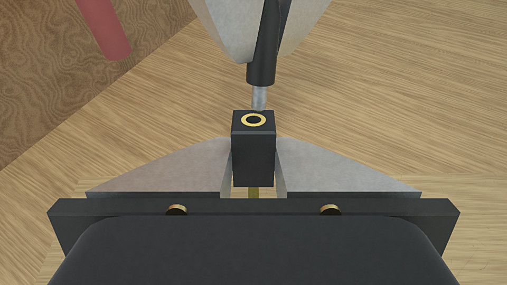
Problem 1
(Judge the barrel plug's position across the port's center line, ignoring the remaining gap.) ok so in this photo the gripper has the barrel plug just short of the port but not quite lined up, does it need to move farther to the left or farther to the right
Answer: farther to the left
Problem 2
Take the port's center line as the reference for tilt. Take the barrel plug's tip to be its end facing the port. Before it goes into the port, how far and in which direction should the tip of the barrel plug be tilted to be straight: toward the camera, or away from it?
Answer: 2° away from the camera
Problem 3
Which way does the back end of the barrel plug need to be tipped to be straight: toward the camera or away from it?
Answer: The back end needs to be tipped toward the camera.
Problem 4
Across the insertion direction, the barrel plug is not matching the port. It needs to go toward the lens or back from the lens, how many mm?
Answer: Toward the lens, 3 mm.
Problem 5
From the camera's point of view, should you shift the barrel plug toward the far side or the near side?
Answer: The near side
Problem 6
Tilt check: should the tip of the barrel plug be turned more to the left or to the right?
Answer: right
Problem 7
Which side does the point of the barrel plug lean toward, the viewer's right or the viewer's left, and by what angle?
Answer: The viewer's left, 3°
